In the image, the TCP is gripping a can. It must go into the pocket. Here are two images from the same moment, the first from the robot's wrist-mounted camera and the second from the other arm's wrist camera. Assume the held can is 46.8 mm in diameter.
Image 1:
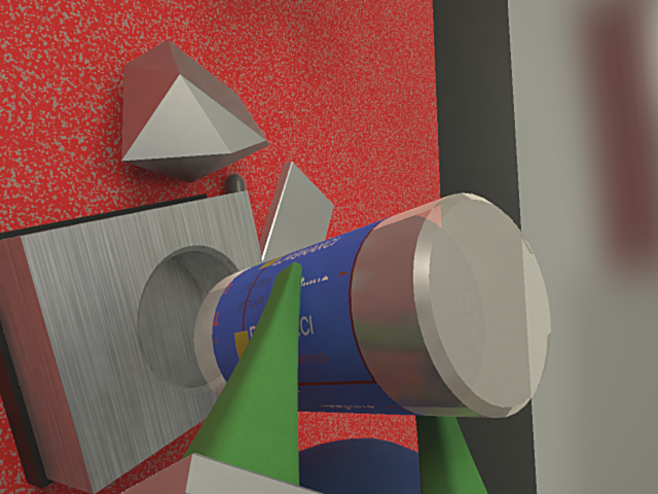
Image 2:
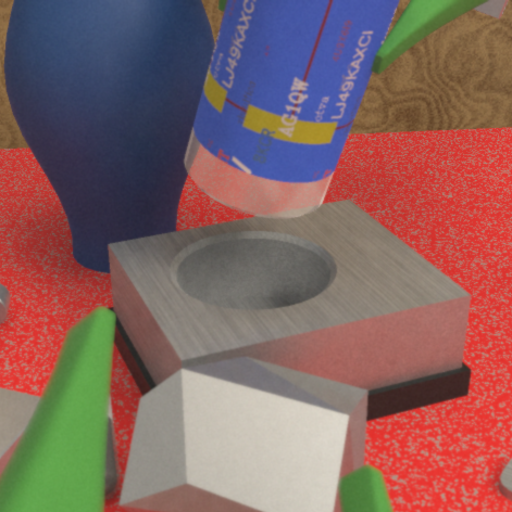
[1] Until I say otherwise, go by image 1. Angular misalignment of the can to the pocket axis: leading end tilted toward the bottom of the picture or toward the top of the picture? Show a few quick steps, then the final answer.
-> Leading end at (255, 338)
50 mm back along its center line: (351, 322)
If it were straight, that would be at (383, 342)
The difference has a component of 19.2 px toward the top of the picture
At about 3.62 px/mm, that's 19.2 / 3.62 = 5.3 mm
Its tail end leans asin(5.3 / 50) = 6° that way, so its leading end points toward the bottom of the picture
Answer: down
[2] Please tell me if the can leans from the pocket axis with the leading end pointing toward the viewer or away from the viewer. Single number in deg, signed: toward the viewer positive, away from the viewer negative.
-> -16
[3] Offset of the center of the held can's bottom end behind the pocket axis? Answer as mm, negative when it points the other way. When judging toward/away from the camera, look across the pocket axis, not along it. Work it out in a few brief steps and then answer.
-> Image 1: leading end at (255, 338), pocket at (201, 318)
Image 2: leading end at (252, 181), pocket at (252, 267)
Let g be the gap along the axis, d the offset away from image 1's camera, and s the offset downward in image 1
s ≈ 6.9 mm
In image 1 it looks 18.2 mm out along the axis: 0.66 g + 0.75 d - 0.02 s = 18.2
In image 2 it looks 27.9 mm out along the axis: 0.88 g - 0.01 d + 0.47 s = 27.9
Solving: g = 28.0 mm, d = -0.2 mm
Answer: -0.2
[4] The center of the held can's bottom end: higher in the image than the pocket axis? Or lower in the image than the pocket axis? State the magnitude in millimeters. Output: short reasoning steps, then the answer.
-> Leading end at (255, 338), pocket at (201, 318)
Gap along the axis ≈ 28.0 mm
Pushed straight in, it lands at (199, 336)
Its miss has a component of 18.5 px toward the bottom of the picture
Scale that way ≈ 2.7 px/mm
Offset = 18.5 / 2.7 = 6.9 mm
Answer: 6.9 mm lower
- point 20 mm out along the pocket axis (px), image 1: (239, 318)
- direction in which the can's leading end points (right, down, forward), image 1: [-0.63, 0.22, 0.74]
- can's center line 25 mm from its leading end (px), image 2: (275, 112)
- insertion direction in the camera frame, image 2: [0.04, 0.87, 0.49]
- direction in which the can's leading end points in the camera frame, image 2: [-0.23, 0.78, 0.58]
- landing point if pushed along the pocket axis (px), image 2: (253, 257)
